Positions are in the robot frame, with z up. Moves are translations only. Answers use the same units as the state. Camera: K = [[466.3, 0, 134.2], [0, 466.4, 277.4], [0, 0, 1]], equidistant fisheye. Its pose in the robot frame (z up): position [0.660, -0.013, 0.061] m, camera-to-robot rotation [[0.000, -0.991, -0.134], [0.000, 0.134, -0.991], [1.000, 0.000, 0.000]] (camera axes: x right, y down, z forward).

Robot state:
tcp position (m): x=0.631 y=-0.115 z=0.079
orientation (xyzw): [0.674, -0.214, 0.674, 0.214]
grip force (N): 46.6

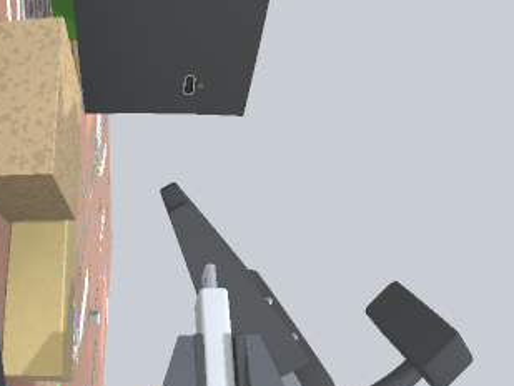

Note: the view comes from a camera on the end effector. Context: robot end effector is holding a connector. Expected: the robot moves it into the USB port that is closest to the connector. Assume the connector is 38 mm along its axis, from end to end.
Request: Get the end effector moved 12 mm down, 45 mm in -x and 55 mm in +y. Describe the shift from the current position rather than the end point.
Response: x=-0.045 y=0.055 z=-0.012
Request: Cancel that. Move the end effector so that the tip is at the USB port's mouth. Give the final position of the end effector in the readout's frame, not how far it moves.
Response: x=0.694 y=-0.174 z=0.081
